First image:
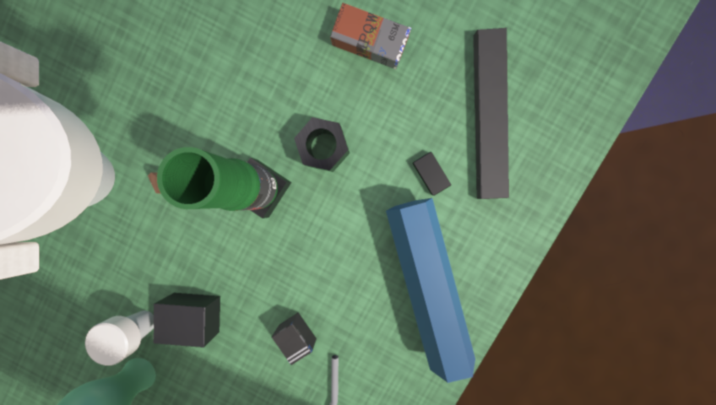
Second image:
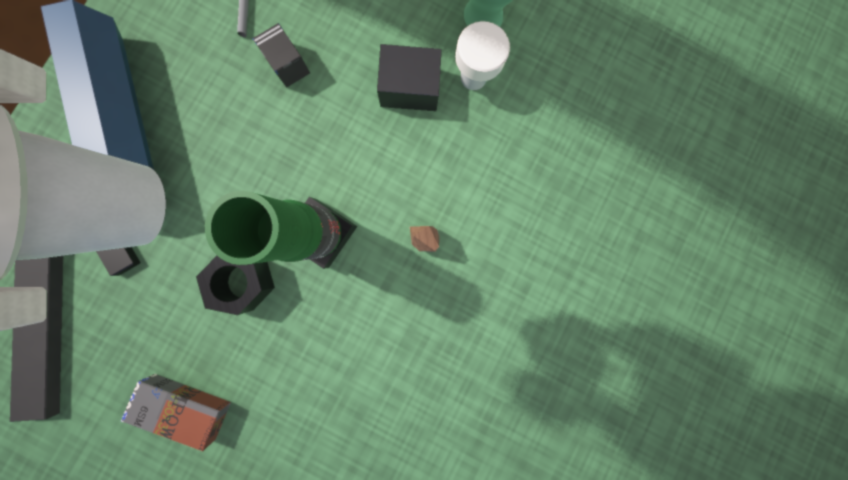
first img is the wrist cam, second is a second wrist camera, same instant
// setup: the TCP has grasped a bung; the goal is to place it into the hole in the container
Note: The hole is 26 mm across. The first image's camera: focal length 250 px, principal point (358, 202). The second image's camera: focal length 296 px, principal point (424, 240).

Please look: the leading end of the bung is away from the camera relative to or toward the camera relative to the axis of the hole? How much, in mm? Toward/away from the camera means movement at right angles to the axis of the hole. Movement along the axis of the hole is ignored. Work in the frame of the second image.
3 mm toward

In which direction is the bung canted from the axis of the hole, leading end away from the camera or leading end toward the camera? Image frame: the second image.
toward

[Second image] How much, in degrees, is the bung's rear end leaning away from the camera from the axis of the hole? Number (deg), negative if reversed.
21
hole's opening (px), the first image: (188, 178)
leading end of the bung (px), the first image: (71, 175)
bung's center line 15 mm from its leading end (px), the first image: (30, 168)
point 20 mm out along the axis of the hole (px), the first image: (155, 173)
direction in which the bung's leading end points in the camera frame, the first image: [-0.37, 0.01, 0.93]
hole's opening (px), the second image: (241, 227)
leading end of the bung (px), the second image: (141, 205)
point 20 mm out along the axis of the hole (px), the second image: (206, 225)
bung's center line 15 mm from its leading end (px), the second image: (52, 198)
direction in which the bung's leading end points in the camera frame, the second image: [0.37, -0.01, 0.93]
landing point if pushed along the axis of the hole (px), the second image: (250, 218)
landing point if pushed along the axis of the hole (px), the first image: (180, 185)

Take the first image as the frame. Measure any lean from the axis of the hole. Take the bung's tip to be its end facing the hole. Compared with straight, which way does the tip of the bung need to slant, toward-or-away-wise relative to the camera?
Toward the camera
